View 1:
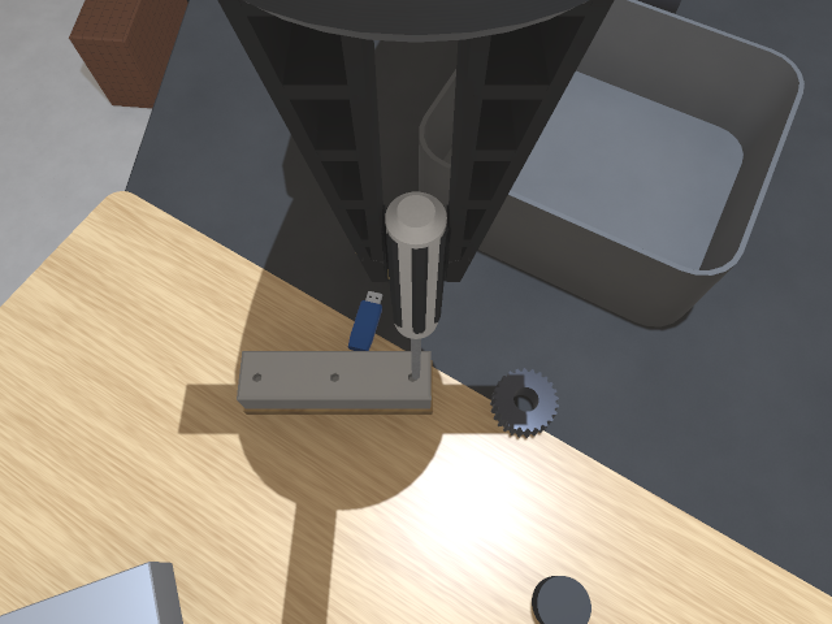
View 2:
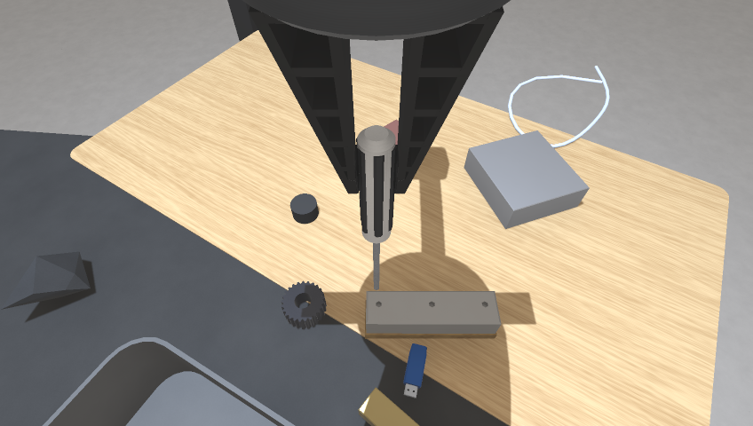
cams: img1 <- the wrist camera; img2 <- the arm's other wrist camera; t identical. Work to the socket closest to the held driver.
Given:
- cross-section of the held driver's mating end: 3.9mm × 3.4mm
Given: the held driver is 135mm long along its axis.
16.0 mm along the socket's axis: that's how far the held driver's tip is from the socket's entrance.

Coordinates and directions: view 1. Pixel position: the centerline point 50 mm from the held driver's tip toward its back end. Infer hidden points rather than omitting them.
(416, 335)
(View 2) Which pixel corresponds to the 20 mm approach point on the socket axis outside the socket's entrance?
(378, 291)
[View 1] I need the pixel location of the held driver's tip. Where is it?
(416, 375)
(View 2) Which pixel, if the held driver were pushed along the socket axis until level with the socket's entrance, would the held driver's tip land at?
(376, 298)
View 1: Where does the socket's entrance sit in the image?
(412, 377)
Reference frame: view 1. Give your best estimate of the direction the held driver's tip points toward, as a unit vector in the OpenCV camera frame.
[0.00, 0.40, 0.92]
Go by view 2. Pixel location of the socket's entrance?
(378, 303)
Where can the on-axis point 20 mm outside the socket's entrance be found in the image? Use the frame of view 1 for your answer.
(412, 363)
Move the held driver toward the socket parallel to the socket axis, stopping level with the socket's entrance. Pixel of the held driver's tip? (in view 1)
(416, 386)
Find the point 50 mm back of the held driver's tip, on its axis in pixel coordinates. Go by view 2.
(376, 247)
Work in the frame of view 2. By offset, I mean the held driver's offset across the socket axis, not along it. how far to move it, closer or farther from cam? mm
closer, 4 mm
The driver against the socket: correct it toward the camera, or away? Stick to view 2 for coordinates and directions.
toward the camera
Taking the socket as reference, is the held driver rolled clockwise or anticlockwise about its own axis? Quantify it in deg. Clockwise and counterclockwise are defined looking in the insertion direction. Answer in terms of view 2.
Can't tell exactly from this view: somewhere between 28.0° clockwise and 10.0° anticlockwise. I'd look again from closer, or from another side.
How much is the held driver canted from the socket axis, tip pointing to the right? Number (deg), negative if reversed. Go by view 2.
0.0
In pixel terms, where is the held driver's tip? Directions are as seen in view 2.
(376, 287)
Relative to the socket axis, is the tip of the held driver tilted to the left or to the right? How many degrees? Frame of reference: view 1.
0.0°
